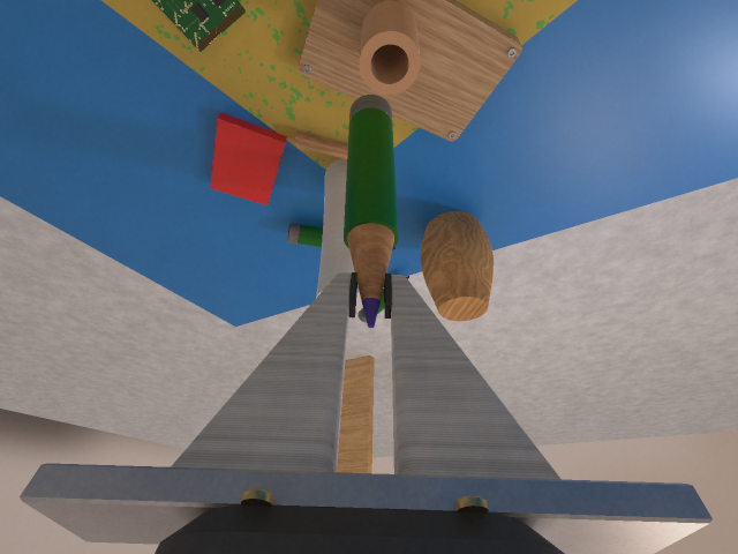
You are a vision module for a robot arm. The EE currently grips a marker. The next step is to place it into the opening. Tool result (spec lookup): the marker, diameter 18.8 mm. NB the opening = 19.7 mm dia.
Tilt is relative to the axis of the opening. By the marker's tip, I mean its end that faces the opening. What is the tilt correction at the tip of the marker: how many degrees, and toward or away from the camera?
2° away from the camera
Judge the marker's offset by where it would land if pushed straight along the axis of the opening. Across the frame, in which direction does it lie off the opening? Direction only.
left
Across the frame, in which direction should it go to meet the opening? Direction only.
right
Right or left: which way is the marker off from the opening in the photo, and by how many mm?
Left, 8.7 mm
